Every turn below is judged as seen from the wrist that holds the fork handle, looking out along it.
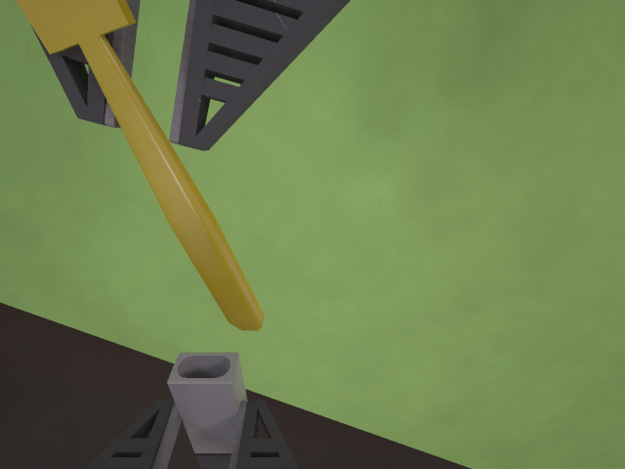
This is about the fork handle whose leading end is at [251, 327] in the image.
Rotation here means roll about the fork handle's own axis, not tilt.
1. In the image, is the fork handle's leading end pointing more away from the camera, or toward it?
Away

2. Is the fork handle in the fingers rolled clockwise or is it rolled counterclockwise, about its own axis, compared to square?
Clockwise
